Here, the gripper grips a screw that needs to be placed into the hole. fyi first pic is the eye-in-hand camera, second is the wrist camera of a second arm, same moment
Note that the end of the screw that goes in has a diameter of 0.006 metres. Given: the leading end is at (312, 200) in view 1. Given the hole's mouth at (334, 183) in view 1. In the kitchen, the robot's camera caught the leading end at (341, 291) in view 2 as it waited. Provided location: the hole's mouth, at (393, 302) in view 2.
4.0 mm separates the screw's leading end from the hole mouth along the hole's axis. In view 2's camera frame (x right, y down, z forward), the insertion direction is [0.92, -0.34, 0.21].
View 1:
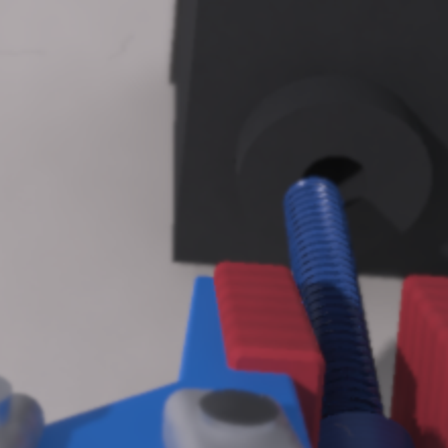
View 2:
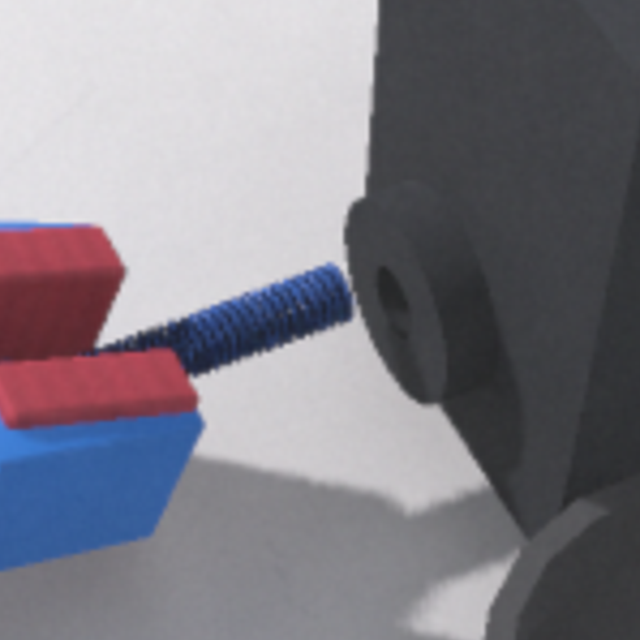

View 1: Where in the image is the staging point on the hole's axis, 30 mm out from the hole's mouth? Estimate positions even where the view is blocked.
(378, 407)

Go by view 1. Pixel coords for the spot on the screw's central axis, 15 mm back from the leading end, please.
(329, 305)

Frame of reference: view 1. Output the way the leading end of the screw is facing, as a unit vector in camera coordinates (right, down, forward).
[0.03, -0.47, 0.88]

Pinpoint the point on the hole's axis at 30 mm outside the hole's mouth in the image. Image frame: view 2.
(92, 413)

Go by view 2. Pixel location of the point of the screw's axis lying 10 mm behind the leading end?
(242, 327)

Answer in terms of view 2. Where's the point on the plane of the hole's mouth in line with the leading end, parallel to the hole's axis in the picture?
(380, 277)

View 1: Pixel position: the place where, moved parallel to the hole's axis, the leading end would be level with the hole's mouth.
(308, 176)

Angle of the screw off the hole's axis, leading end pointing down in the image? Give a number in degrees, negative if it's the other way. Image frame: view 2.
-0.1

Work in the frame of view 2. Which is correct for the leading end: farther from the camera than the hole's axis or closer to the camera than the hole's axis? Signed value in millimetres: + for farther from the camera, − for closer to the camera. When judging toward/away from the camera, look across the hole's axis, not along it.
+1.1

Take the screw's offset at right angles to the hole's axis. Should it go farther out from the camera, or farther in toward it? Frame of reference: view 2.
Farther in toward the camera, 1.1 mm.

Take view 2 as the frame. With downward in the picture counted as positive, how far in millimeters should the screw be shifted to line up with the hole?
+2.6 mm

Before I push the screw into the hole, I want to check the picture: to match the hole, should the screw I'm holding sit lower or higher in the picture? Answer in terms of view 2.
lower

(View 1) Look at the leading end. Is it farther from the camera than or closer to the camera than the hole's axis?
Closer

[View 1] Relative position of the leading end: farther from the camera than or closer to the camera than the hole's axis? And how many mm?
1.3 mm closer
